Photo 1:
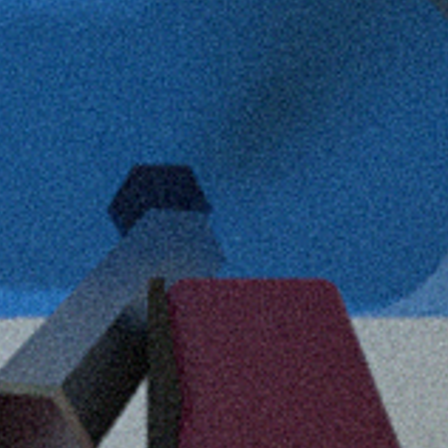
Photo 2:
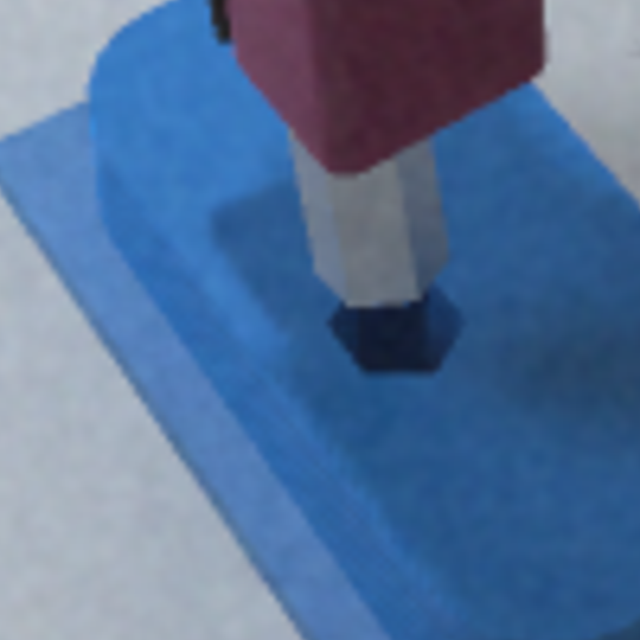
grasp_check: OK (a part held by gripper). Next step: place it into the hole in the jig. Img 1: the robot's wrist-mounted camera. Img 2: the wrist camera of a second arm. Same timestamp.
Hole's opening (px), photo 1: [159, 210]
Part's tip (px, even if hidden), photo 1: [176, 253]
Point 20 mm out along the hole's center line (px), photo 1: [179, 272]
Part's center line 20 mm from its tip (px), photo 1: [123, 319]
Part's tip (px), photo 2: [383, 272]
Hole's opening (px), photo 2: [396, 323]
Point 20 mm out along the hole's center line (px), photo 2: [401, 143]
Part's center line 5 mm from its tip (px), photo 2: [373, 213]
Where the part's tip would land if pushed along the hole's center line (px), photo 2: [382, 342]
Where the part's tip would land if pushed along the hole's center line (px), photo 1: [168, 229]

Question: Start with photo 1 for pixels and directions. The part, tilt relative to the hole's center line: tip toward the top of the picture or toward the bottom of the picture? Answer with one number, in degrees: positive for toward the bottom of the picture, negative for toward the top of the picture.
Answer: 0

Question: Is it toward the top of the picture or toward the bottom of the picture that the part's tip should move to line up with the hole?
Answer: Up

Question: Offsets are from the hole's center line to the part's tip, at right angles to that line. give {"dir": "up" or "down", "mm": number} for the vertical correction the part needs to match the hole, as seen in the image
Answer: {"dir": "up", "mm": 1.7}

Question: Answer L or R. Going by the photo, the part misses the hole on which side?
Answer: R
